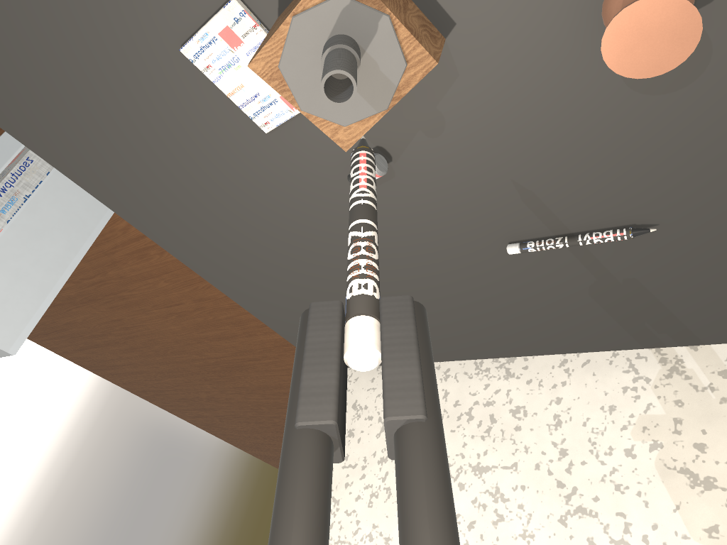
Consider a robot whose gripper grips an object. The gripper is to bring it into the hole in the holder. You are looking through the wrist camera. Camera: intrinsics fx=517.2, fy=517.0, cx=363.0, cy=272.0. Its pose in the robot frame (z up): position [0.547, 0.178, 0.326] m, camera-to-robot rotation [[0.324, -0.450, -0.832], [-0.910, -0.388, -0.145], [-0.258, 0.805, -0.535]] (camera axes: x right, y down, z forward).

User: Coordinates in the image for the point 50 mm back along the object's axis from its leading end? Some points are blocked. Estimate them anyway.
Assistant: [363, 199]

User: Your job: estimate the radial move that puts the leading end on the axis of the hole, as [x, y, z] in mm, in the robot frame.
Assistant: [-8.1, 10.1, 4.6]

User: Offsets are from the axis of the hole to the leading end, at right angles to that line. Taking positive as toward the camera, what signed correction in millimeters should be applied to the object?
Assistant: -5.1 mm

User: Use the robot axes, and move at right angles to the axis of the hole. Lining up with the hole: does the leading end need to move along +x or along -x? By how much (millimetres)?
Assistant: -x, 8.1 mm

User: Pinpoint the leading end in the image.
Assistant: [363, 136]

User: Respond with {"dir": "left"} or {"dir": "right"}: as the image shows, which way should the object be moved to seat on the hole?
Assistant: {"dir": "left"}

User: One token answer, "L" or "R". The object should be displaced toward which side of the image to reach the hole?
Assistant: L

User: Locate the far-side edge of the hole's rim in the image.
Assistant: [338, 102]

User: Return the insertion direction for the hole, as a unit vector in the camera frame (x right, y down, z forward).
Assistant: [0.00, -0.65, 0.76]

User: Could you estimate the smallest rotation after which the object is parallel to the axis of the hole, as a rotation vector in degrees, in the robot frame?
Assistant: [0, 1, 0]

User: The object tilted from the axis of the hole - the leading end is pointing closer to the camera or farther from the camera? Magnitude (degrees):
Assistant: Closer, 1 degree

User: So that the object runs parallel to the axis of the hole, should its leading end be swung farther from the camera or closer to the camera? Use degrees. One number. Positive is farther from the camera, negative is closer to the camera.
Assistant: 1

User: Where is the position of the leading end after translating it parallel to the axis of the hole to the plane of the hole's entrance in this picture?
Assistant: [362, 80]

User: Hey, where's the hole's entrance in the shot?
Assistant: [338, 88]

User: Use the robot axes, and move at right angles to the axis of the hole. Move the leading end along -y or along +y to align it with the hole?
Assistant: +y
